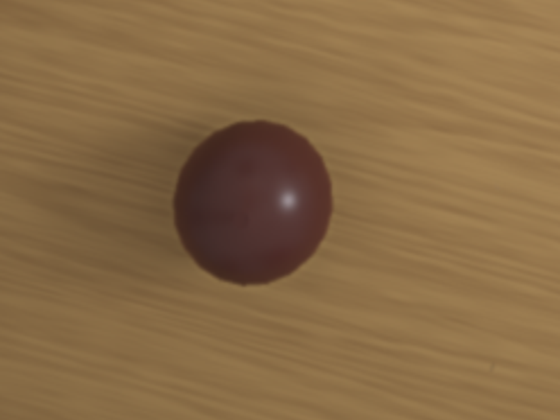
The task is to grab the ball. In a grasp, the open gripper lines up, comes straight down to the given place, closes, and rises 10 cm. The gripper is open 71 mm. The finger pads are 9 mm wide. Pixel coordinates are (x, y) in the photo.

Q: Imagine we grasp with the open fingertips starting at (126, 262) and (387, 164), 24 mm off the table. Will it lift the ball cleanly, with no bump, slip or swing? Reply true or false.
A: true
